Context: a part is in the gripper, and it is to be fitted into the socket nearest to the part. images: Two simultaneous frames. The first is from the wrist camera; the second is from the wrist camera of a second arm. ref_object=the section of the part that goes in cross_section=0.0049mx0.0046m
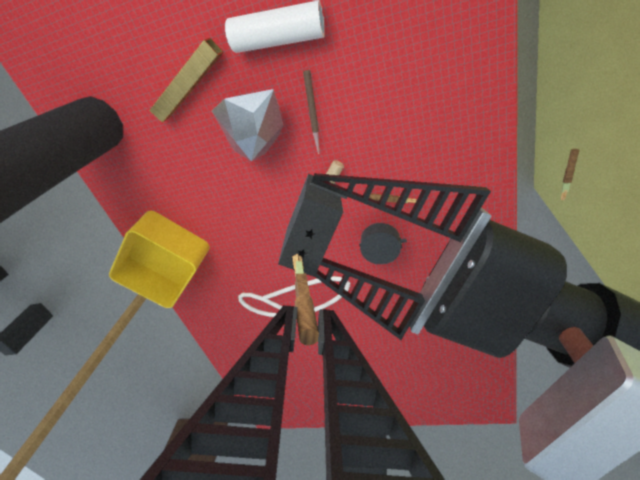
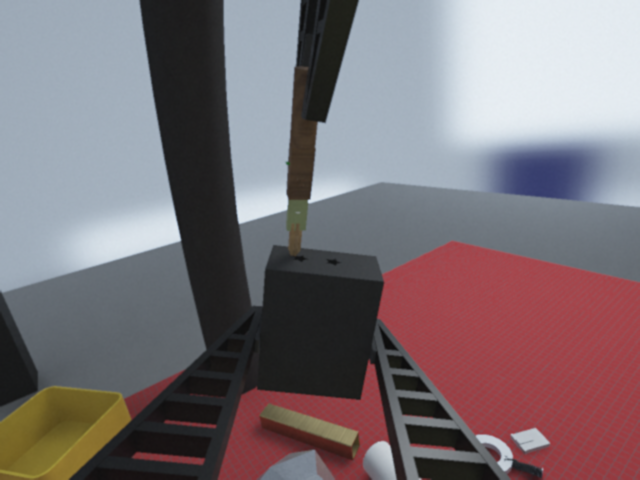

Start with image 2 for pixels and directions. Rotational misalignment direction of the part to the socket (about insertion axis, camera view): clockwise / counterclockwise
counterclockwise
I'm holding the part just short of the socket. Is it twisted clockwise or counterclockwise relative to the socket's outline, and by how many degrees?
Counterclockwise, 15.7 degrees.
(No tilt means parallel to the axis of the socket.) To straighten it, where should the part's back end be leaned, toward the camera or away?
It should be leaned away from the camera.
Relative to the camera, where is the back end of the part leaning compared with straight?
Toward the camera
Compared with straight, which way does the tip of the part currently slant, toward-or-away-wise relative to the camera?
Away from the camera
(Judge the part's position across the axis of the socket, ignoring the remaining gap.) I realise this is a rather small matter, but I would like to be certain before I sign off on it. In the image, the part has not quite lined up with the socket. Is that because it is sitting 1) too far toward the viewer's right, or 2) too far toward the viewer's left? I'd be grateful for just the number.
2
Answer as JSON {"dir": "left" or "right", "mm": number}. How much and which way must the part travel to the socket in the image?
{"dir": "right", "mm": 2.5}
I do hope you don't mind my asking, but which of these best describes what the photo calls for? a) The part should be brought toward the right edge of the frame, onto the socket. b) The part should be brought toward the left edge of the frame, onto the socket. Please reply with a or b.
a
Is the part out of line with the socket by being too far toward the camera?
No
